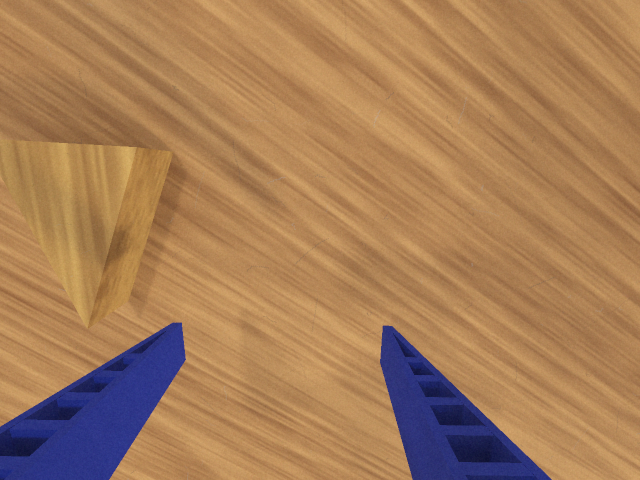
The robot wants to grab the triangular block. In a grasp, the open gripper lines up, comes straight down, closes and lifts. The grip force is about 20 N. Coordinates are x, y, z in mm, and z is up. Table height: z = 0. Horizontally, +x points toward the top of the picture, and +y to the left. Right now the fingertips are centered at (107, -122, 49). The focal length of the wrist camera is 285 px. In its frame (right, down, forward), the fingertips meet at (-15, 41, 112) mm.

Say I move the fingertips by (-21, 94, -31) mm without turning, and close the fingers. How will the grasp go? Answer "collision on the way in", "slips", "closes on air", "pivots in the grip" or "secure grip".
closes on air

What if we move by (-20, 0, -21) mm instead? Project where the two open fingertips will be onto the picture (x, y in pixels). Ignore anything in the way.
(209, 352) and (370, 354)
